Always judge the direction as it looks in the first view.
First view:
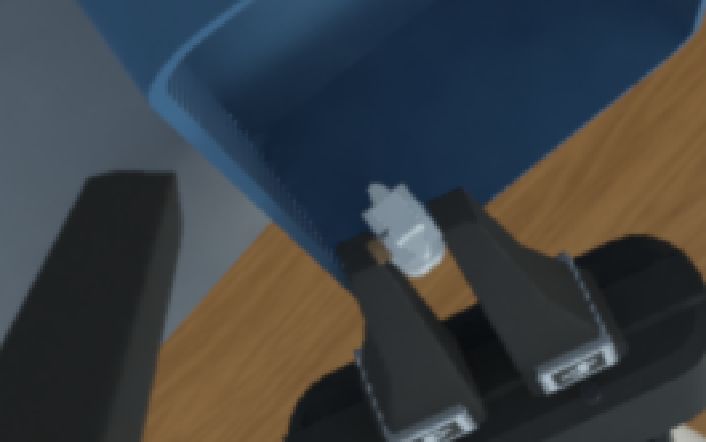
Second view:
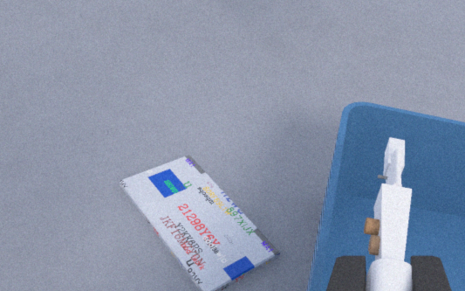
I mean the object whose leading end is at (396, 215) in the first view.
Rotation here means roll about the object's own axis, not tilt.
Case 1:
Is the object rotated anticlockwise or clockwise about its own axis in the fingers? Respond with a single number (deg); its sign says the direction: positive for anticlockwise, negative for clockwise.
14
